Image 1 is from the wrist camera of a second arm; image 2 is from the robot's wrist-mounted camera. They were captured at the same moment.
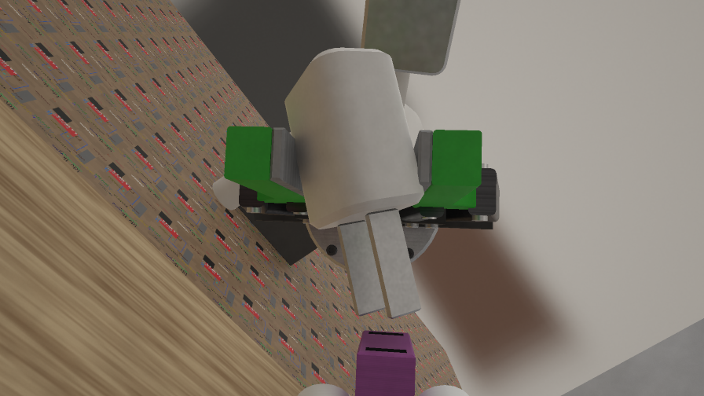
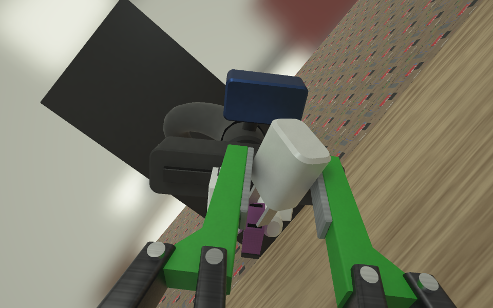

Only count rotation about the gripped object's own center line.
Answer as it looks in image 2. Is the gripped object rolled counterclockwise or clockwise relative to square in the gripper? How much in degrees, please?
31° counterclockwise

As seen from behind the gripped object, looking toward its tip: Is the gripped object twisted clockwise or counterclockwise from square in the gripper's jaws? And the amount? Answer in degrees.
31° counterclockwise

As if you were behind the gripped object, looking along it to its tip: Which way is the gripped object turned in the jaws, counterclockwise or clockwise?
counterclockwise
